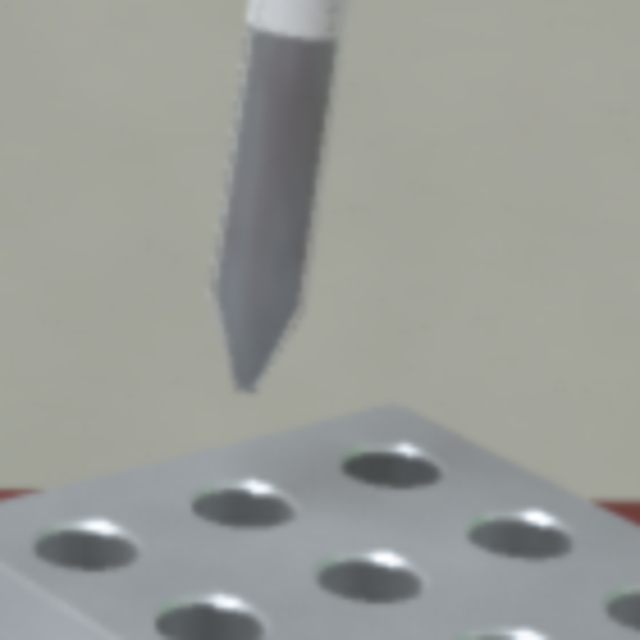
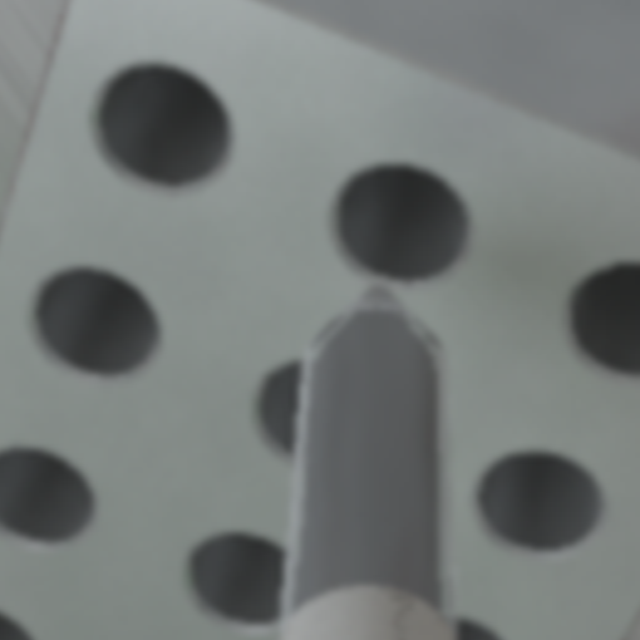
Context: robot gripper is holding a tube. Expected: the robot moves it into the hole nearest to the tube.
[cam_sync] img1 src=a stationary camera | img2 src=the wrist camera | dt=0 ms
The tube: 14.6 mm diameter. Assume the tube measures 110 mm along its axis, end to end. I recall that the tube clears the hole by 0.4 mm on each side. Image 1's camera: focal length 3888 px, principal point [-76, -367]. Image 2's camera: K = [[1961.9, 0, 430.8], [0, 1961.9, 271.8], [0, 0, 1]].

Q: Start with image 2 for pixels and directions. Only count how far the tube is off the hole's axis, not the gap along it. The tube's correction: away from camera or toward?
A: Away from the camera.
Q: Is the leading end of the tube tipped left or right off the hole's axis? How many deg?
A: left, 9°
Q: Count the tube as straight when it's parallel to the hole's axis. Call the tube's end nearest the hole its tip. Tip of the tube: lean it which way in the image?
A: Right
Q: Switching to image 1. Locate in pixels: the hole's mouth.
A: [243, 504]
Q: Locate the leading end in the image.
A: [244, 388]
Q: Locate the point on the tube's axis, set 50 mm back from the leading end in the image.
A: [291, 61]
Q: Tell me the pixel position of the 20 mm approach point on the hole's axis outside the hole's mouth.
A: [249, 379]
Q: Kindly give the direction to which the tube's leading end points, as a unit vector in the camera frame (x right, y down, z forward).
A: [-0.13, 0.99, 0.07]
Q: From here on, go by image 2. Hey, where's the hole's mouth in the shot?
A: [400, 227]
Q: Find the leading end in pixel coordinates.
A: [377, 300]
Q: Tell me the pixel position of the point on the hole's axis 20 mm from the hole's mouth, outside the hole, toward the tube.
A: [369, 319]
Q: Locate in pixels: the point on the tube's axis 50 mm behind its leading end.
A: [368, 615]
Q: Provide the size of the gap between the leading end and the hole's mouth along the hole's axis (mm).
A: 18 mm
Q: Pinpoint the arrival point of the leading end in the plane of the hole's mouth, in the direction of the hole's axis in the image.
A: [405, 219]
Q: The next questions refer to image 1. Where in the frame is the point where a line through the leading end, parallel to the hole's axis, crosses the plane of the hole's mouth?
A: [239, 501]
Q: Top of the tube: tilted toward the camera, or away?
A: Away
